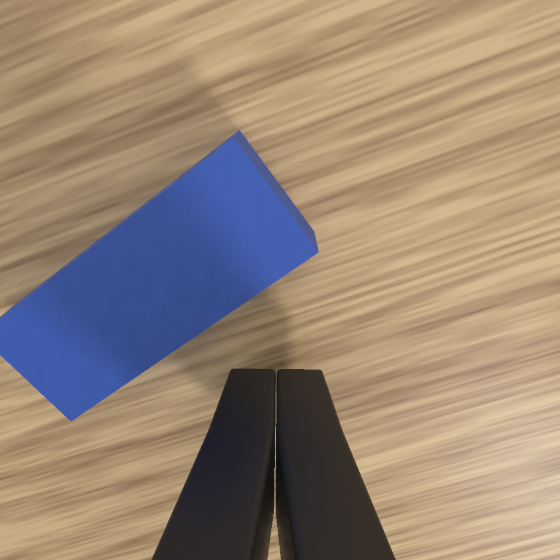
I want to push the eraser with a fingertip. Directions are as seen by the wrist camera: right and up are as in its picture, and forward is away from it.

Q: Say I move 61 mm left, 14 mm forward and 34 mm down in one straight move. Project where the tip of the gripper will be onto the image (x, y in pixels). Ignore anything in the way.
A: (13, 542)

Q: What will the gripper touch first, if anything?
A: Nothing

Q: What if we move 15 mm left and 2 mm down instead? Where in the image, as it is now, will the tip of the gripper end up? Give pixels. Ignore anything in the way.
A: (203, 419)
